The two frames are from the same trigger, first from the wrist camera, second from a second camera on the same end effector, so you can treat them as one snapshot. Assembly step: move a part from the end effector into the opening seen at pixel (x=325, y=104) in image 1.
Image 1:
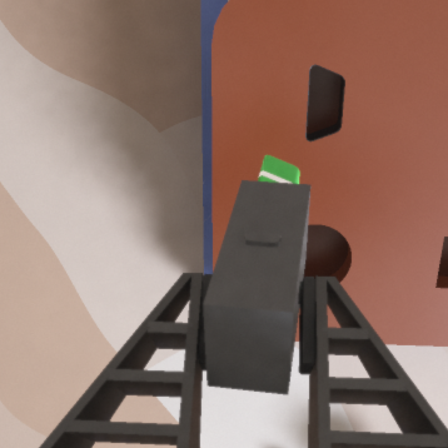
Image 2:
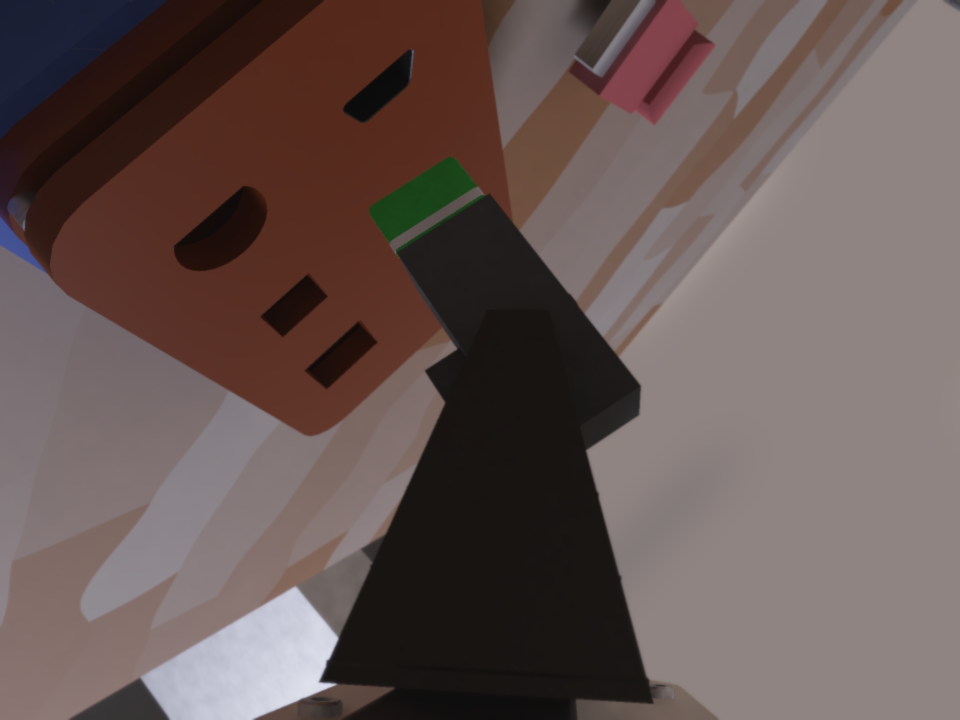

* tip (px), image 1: [281, 190]
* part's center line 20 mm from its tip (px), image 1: [270, 243]
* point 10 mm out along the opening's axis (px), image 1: [328, 113]
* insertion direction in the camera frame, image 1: [0.06, -0.46, 0.89]
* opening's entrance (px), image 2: [382, 90]
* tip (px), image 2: [415, 193]
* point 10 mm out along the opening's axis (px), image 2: [417, 121]
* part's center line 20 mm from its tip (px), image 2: [478, 280]
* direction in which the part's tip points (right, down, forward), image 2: [-0.52, -0.75, 0.40]
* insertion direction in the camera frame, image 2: [-0.69, -0.67, 0.28]
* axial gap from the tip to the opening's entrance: 26 mm
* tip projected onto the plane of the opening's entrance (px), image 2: [315, 101]
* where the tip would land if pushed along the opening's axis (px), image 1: [279, 157]

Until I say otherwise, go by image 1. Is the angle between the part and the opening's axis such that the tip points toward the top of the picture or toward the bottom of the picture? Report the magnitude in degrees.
10.9° up

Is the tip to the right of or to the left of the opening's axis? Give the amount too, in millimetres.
10 mm left

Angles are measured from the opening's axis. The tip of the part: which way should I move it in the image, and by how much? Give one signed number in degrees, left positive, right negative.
6.3°

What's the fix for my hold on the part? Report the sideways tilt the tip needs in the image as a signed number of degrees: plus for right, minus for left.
-6.3°

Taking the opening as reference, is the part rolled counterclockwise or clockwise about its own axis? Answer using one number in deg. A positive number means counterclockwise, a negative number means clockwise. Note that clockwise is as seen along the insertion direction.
0.0

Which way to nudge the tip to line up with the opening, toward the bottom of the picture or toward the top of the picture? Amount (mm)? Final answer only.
13 mm up
